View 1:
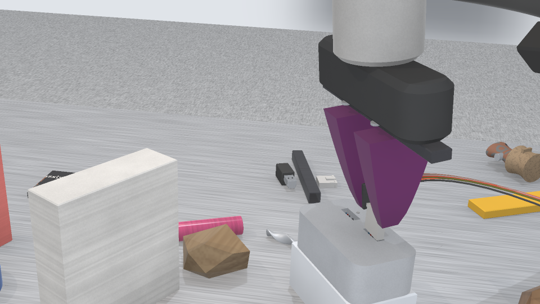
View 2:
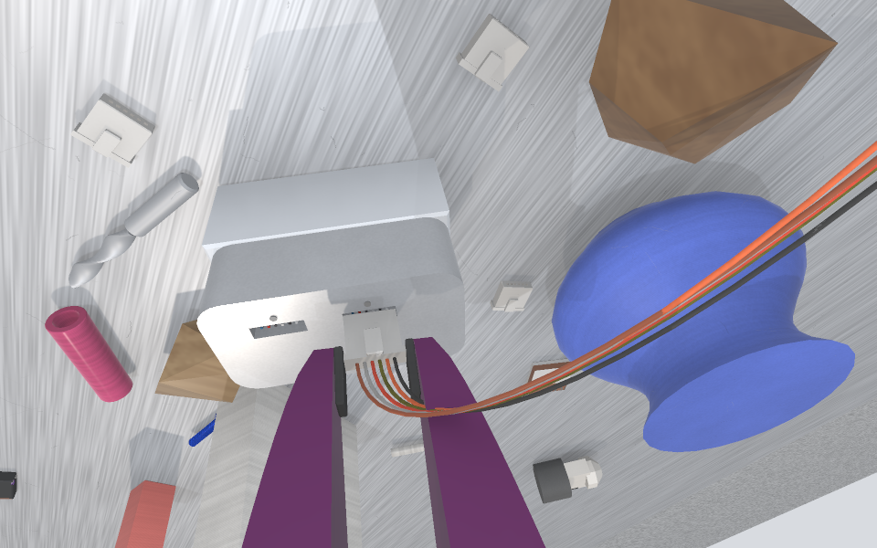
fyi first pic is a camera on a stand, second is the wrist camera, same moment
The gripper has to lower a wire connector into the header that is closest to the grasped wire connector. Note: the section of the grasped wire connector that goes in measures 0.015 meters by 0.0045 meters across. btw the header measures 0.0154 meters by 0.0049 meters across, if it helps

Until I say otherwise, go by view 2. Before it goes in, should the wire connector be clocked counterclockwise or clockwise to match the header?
counterclockwise
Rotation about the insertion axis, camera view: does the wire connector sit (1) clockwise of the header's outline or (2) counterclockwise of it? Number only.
1
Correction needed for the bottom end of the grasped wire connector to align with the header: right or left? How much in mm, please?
Right, 0.2 mm
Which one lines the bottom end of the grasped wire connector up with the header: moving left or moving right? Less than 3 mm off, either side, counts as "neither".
neither
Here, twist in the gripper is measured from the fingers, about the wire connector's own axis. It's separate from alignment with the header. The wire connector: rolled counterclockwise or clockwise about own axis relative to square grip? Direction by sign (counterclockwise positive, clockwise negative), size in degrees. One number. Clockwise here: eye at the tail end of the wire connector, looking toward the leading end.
0
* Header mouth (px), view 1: x=373, y=234
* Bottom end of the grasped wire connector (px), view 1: x=373, y=233
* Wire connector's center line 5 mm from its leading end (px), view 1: x=374, y=226
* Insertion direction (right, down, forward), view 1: [-0.04, 0.93, 0.38]
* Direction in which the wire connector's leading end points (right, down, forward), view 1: [-0.06, 0.91, 0.41]
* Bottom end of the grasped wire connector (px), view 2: x=369, y=316
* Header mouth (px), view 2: x=370, y=315
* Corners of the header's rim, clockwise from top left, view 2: x=342, y=314, x=395, y=305, x=397, y=316, x=345, y=324
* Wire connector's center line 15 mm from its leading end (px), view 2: x=375, y=358
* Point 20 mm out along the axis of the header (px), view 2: x=375, y=373
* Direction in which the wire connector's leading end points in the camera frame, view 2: [-0.20, -0.69, 0.69]
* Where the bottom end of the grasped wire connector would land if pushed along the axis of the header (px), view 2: x=369, y=315
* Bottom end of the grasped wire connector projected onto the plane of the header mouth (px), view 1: x=373, y=234
